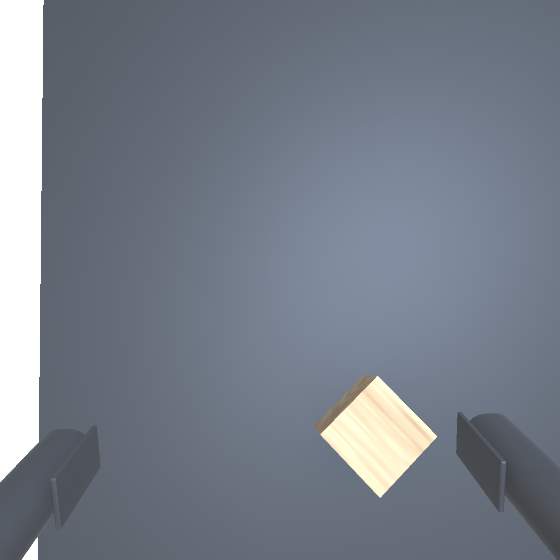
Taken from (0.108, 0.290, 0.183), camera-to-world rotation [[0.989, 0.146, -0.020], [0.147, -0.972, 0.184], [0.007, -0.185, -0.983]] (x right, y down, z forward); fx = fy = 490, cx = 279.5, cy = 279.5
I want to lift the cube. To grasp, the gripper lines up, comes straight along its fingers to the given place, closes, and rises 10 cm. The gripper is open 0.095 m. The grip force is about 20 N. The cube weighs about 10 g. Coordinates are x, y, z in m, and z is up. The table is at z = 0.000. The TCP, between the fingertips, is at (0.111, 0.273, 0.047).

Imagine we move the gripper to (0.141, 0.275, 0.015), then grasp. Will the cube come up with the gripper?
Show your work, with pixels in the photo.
Open fingertips: (226, 436) and (512, 426)
Their height above the table: 0.015 m
Way in: clear.
The fingers overlap it by 0.014 m from their tips.
Width at the pads: 0.035 m
Once gripped, the pads press on it head-on.
Weight: about 10 g
Center of mass: (370, 430)
The pads can hold that.
Answer: Yes.

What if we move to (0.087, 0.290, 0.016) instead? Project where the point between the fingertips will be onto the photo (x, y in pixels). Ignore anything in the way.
(215, 363)

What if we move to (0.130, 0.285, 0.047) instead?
(353, 404)

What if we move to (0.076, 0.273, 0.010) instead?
(175, 408)
